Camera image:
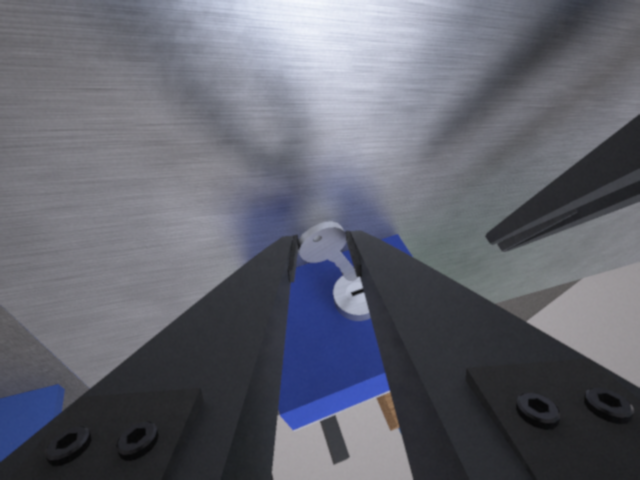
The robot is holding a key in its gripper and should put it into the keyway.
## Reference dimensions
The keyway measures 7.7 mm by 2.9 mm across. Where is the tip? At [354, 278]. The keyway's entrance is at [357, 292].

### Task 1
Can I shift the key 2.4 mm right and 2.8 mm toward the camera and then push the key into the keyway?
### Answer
Not yet. Swing the key's tail end 19 deg right and 10 deg away from the camera, pivoting on its tip. Turn it 2 deg clockwise, as seen from its tail end. Then make that move, and slide it straight in.
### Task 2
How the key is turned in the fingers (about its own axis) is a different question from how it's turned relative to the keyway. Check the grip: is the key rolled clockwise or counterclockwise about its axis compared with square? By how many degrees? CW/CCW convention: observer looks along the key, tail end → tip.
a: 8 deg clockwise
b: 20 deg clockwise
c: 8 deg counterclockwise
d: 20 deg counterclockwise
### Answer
d
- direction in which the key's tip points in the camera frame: [0.40, 0.45, 0.80]
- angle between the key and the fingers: 53 deg
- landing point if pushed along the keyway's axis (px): [353, 287]
